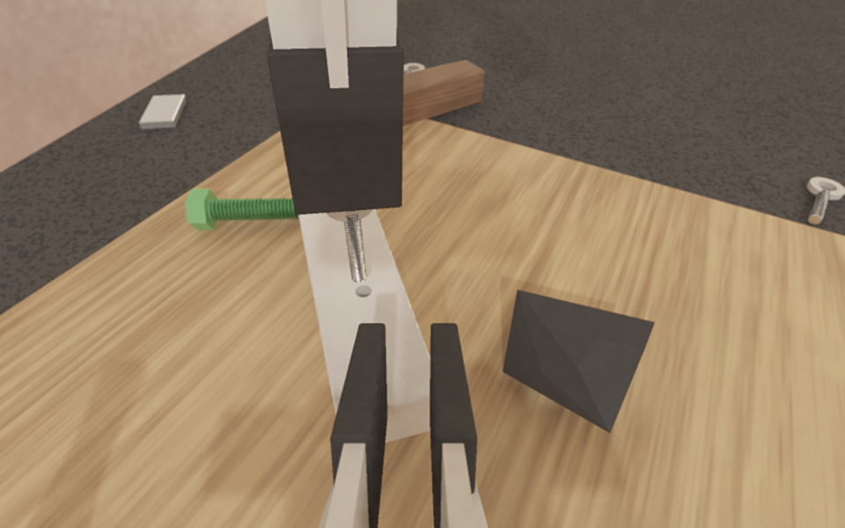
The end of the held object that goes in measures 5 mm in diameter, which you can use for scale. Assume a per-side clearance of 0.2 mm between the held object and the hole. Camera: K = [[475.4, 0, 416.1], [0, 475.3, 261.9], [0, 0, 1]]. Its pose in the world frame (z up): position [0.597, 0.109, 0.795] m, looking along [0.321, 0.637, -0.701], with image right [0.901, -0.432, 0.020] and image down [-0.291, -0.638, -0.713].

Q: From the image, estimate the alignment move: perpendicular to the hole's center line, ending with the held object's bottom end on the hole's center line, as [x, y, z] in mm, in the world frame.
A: [1.6, 1.6, 0.0]
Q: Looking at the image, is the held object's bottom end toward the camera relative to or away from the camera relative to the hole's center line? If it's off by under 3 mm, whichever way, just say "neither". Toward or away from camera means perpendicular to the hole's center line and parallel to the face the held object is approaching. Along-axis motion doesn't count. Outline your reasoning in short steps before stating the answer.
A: Tip at (359, 277), hole at (363, 291)
Gap along the axis ≈ 8.7 mm
Pushed straight in, it lands at (360, 295)
Its miss has a component of 4.4 px toward the camera
Scale that way ≈ 2.27 px/mm
Offset = 4.4 / 2.27 = 1.9 mm
So: neither
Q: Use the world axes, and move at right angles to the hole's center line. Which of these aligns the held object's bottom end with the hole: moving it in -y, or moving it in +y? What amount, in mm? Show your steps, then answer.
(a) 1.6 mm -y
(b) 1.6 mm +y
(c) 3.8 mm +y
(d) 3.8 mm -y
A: Move right ≈ 1.0 mm, along [0.96, -0.29, 0.00]
Move away from the camera ≈ 2.0 mm, along [0.29, 0.96, 0.00]
y: 1.0 × -0.29 + 2.0 × 0.96 = 1.6 mm
So: b
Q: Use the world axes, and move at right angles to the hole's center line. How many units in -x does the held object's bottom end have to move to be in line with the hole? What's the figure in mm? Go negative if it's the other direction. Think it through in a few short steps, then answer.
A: Move right ≈ 1.0 mm, along [0.96, -0.29, 0.00]
Move away from the camera ≈ 2.0 mm, along [0.29, 0.96, 0.00]
x: 1.0 × 0.96 + 2.0 × 0.29 = 1.5 mm
So: -1.5
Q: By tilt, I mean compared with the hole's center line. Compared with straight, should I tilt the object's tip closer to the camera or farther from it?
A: Closer to the camera.
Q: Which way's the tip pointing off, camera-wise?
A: Away from the camera.
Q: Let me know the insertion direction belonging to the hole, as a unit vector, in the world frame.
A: [0.00, 0.00, -1.00]
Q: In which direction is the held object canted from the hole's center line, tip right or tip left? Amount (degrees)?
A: right, 1 degree
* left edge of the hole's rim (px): (355, 292)
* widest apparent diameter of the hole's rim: 17 px
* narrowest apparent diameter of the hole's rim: 12 px
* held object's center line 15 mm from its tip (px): (354, 243)
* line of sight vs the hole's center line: 42 degrees
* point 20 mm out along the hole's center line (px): (359, 246)
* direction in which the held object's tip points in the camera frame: [-0.01, 0.69, 0.72]
